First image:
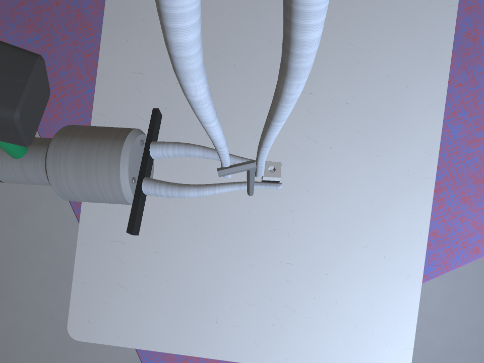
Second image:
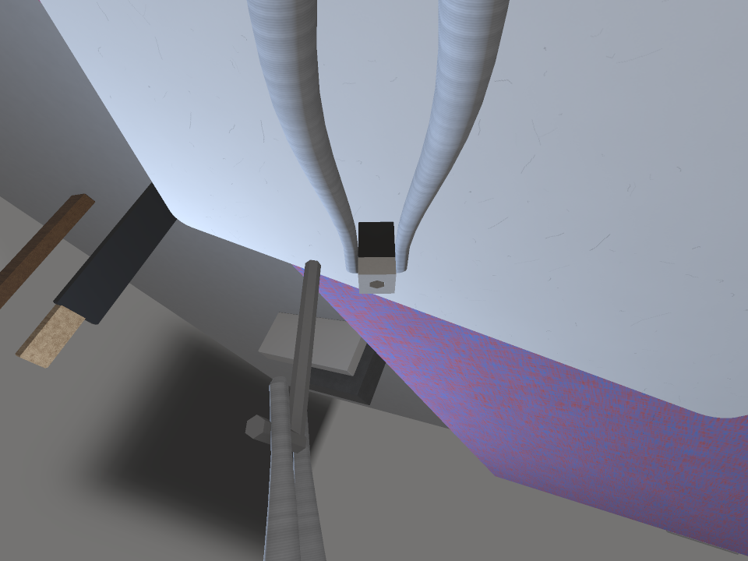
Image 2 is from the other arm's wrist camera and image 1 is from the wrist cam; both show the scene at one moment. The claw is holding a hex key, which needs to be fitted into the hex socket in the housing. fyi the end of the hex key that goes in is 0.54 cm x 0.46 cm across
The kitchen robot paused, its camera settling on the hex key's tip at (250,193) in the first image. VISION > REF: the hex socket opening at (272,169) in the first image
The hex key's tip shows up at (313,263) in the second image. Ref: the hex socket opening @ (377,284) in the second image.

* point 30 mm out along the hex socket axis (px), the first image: (275,152)
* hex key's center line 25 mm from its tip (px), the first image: (250,182)
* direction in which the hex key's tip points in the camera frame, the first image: [0.02, 0.33, 0.94]
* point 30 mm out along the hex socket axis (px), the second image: (378,362)
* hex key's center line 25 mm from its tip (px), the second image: (305,331)
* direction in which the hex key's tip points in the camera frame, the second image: [0.02, -0.86, 0.51]
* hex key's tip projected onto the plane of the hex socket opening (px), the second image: (313,261)
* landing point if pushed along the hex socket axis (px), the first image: (250,193)

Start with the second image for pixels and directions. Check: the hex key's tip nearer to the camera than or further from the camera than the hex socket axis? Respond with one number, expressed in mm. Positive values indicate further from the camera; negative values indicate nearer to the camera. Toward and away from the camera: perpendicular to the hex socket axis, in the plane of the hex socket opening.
-14.9

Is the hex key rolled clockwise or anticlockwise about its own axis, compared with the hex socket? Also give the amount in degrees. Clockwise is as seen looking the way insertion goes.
Can't tell exactly from this view: somewhere between 3.0° anticlockwise and 32.0° anticlockwise. A closer look or another angle would help.

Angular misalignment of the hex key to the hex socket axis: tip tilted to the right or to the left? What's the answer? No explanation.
right

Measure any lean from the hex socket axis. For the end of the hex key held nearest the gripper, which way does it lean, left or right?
left

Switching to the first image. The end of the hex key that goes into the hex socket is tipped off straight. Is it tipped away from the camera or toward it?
away

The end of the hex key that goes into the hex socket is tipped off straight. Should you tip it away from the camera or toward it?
toward

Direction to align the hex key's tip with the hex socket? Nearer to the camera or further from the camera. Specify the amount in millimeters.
23.1 mm further

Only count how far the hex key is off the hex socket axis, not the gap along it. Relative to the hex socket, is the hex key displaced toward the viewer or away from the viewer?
Toward the viewer
